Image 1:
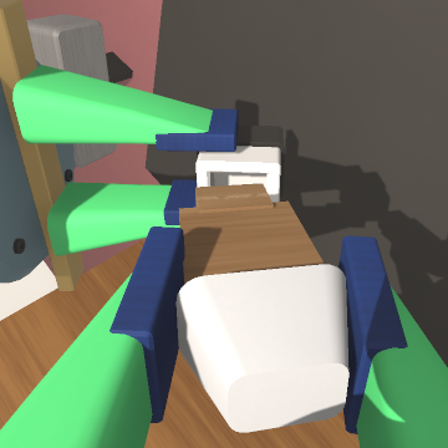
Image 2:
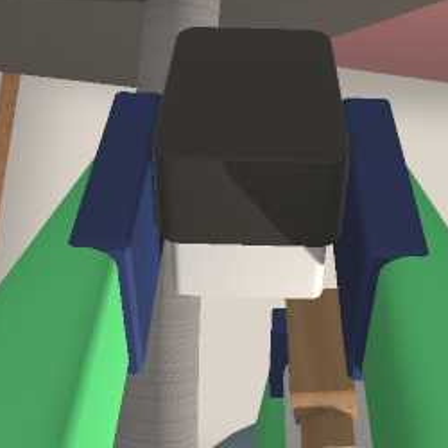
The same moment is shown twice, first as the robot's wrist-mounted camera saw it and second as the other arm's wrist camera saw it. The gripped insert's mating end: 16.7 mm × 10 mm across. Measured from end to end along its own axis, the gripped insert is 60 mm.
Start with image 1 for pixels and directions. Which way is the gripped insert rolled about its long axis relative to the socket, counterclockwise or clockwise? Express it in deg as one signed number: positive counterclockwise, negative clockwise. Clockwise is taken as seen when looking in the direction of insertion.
-0.9
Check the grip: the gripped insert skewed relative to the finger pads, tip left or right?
left
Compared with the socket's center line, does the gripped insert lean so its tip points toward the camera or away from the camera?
away
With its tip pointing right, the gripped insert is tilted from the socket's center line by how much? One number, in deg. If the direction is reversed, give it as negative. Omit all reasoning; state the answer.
-11.9
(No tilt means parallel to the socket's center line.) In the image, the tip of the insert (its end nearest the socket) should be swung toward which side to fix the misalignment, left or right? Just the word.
right
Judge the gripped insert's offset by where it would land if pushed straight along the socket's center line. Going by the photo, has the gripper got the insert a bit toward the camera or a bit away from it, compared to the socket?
A bit toward the camera, 11.4 mm.
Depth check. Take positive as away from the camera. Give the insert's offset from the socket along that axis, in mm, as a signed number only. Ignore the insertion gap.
-11.4
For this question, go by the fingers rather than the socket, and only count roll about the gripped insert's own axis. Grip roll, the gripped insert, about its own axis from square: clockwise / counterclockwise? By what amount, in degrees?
counterclockwise, 0.9°
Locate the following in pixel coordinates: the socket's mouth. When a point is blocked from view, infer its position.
(238, 189)
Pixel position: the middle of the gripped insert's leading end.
(229, 202)
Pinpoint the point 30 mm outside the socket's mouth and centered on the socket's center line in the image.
(229, 252)
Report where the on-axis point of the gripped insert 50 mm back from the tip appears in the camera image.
(273, 346)
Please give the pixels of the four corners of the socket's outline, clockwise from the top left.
(209, 173), (266, 175), (265, 204), (210, 202)
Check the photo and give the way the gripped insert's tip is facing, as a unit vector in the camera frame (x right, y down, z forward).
[-0.20, -0.38, 0.90]
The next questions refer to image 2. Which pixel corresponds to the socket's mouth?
(248, 222)
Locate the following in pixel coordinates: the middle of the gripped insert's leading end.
(318, 337)
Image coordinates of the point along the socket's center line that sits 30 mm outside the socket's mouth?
(245, 355)
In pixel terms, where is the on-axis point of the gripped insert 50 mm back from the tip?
(330, 438)
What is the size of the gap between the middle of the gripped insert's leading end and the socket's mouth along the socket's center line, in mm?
24.4 mm
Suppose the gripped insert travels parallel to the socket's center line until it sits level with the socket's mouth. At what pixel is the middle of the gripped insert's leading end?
(330, 226)
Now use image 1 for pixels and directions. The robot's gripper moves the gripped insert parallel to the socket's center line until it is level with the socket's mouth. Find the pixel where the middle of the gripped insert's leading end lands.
(236, 156)
